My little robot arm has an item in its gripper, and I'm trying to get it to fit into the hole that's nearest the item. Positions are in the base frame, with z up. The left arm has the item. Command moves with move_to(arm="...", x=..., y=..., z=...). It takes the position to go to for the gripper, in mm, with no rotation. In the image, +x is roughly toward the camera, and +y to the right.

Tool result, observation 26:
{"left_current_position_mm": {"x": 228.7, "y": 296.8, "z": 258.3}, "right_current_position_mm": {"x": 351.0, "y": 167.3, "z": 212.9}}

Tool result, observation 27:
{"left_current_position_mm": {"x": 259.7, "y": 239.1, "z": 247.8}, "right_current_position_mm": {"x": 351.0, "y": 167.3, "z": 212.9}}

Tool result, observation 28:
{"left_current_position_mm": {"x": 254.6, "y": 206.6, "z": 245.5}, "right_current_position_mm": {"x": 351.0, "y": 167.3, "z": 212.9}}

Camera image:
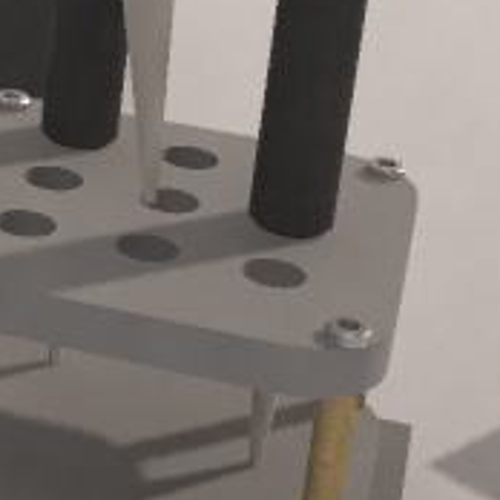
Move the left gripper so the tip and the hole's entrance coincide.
move_to(arm="left", x=255.2, y=206.9, z=238.7)
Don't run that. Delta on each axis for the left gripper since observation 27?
{"x": -5.1, "y": -32.5, "z": -2.3}
